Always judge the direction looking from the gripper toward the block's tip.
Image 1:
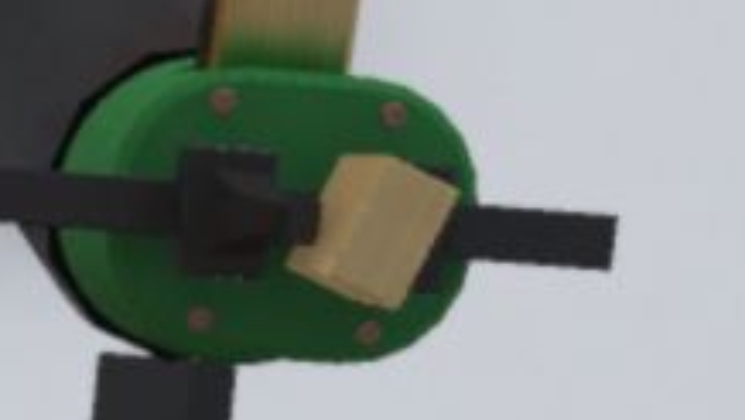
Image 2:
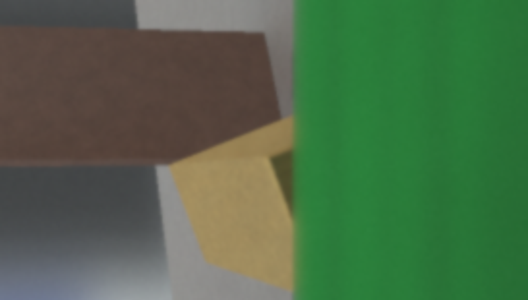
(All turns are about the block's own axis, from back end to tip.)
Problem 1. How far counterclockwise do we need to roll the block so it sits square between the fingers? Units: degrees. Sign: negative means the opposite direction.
-22
